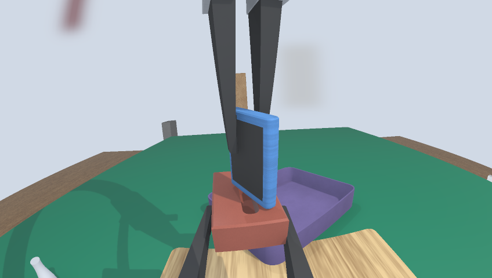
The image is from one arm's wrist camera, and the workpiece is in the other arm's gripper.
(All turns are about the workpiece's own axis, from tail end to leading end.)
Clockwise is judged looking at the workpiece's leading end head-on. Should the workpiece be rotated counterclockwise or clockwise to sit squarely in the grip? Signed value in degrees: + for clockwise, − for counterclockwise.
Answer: -22

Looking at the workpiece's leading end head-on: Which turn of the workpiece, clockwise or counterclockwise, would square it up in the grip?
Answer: counterclockwise

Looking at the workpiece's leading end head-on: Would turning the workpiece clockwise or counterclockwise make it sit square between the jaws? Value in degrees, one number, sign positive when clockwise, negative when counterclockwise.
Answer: -22
